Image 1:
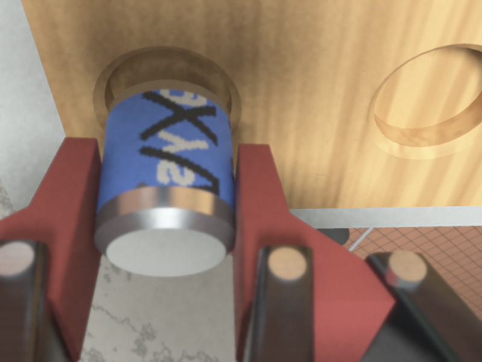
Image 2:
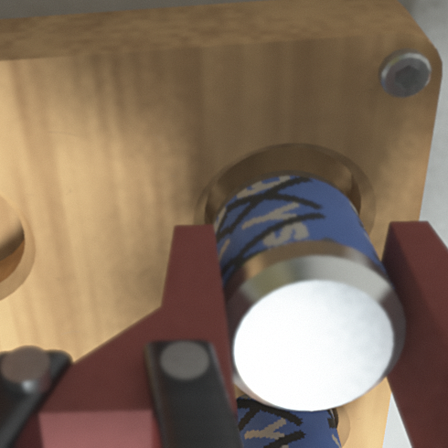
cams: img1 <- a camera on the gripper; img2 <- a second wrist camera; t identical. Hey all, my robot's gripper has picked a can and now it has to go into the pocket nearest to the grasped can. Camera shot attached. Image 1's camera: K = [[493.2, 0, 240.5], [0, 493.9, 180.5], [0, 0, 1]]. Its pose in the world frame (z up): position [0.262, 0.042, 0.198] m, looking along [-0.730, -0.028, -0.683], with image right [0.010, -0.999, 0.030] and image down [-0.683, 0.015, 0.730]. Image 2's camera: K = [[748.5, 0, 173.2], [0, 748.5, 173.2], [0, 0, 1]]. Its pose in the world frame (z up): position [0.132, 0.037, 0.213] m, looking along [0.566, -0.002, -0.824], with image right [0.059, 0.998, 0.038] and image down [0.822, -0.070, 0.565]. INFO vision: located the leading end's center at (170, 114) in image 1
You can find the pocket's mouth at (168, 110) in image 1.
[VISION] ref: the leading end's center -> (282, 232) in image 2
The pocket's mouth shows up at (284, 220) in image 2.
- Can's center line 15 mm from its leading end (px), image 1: (168, 182)
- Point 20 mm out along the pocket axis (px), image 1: (159, 189)
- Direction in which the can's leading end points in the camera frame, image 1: [-0.06, -0.84, 0.53]
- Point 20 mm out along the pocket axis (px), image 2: (309, 315)
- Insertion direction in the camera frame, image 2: [-0.04, -0.56, 0.82]
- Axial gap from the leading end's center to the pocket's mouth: 2 mm
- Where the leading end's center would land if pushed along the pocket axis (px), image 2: (280, 224)
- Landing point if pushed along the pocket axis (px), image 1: (170, 107)
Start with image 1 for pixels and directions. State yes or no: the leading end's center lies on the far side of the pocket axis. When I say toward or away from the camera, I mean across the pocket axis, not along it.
No
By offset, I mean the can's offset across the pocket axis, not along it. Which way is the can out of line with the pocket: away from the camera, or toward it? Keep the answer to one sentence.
It is out of line toward the camera.
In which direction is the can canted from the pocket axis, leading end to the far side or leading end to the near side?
Near side
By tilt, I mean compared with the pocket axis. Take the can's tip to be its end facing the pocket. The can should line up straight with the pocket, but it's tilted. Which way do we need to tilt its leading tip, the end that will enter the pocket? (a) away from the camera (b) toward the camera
a
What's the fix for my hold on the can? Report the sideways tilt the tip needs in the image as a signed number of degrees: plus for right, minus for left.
4°
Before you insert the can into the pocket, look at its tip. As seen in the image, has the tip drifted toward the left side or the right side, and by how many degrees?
The left side, 4 degrees
